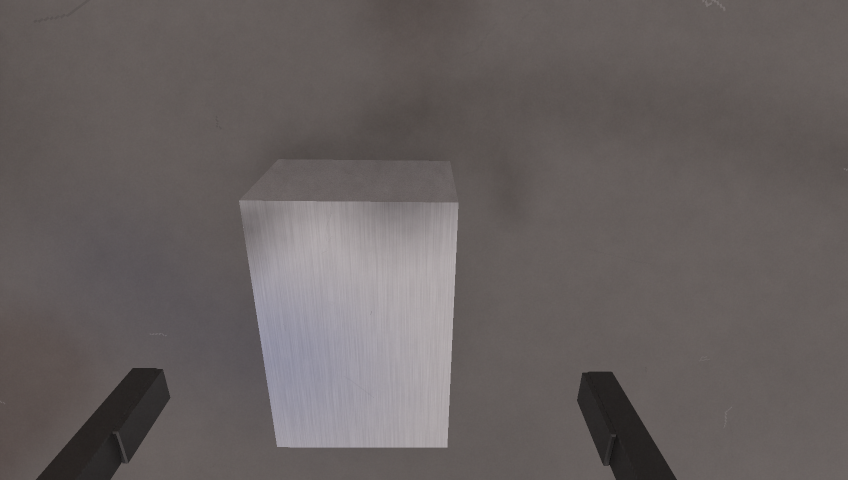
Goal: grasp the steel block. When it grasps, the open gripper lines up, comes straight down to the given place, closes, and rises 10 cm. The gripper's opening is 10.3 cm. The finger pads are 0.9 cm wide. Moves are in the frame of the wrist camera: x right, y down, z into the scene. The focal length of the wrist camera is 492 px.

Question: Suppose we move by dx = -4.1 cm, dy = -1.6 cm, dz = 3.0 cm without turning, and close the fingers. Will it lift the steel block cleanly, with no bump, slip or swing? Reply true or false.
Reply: false

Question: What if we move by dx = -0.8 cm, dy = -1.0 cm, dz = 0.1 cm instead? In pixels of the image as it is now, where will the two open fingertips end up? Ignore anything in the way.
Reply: [139, 343] and [548, 347]

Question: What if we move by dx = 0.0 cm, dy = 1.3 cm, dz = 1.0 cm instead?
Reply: [186, 420] and [567, 422]

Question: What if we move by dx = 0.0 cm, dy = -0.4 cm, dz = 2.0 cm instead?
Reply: [202, 348] and [555, 351]

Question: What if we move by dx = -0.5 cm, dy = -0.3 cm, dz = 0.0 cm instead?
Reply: [149, 372] and [561, 375]

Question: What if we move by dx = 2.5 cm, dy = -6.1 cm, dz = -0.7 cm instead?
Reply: [259, 130] and [693, 136]

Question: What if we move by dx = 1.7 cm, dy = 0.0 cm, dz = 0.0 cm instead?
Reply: [233, 383] and [644, 386]

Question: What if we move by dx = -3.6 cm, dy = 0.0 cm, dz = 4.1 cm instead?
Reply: [123, 347] and [433, 349]
